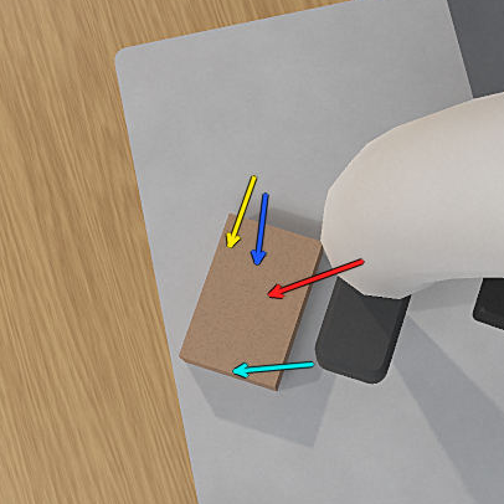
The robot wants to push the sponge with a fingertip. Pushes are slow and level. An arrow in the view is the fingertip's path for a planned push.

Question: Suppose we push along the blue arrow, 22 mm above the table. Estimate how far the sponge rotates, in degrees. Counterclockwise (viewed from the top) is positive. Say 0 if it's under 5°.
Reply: 0

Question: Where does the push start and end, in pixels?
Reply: From (265, 195) to (257, 262)
